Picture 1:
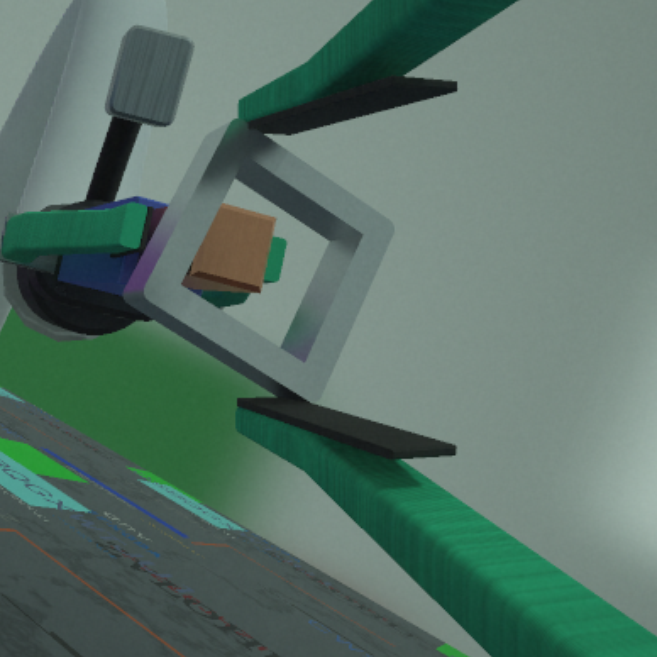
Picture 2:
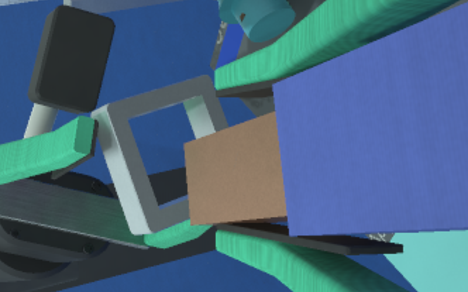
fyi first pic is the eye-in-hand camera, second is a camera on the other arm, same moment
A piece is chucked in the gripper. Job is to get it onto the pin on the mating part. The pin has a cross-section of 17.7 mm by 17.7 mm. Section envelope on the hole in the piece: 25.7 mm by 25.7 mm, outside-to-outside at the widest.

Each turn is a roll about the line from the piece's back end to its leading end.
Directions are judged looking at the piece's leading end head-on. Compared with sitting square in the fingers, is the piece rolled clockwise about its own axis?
No

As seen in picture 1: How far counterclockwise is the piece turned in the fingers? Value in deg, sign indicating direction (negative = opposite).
-31
